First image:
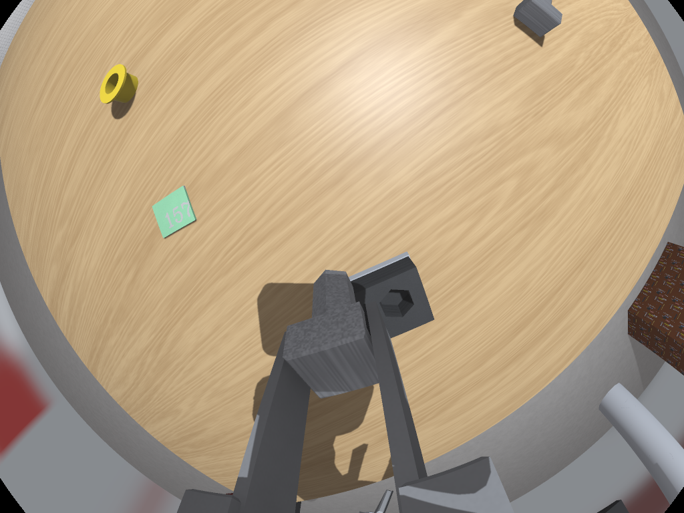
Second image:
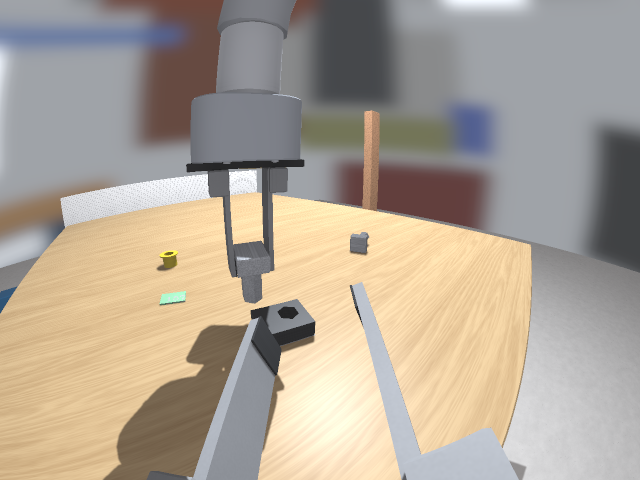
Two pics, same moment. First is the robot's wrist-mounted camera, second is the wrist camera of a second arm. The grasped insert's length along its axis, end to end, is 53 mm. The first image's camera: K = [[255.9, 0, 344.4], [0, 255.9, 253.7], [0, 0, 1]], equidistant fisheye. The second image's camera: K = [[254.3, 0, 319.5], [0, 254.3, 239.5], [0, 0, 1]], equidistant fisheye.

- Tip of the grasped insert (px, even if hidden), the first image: (333, 284)
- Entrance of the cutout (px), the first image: (397, 303)
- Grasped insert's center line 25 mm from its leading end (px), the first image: (335, 318)
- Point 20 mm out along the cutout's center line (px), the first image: (405, 324)
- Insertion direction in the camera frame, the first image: [-0.02, -0.33, 0.94]
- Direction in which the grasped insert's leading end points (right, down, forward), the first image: [-0.07, -0.45, 0.89]
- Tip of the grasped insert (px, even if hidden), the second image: (252, 297)
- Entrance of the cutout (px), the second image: (288, 312)
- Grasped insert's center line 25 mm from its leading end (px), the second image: (251, 276)
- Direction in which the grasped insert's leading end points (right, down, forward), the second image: [-0.11, 0.86, 0.49]
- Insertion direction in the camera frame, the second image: [-0.05, 0.92, 0.38]
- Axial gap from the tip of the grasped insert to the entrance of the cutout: 5 mm
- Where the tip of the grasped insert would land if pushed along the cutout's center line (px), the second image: (252, 301)
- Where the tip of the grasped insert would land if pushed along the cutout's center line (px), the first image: (333, 279)
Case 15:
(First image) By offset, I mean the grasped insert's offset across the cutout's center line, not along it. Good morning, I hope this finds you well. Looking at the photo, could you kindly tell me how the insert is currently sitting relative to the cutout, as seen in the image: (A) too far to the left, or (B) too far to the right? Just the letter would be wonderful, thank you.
A
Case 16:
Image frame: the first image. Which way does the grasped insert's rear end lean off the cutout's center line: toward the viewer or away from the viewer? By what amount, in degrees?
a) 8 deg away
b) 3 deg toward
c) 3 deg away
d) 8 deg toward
a
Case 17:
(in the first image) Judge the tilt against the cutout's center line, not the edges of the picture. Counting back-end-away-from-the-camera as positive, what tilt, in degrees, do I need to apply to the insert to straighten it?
-8 degrees
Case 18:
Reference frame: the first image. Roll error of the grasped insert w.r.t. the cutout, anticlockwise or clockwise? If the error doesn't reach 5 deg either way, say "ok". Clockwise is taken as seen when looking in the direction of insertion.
ok
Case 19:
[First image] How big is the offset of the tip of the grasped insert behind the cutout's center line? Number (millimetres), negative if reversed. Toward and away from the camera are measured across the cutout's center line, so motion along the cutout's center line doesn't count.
-22
